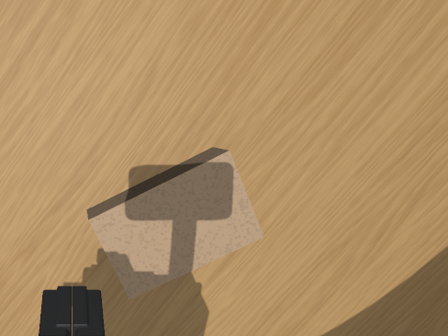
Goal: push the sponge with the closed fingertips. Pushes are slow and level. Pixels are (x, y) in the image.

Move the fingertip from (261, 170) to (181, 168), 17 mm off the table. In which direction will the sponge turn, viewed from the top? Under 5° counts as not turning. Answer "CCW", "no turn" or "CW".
CCW
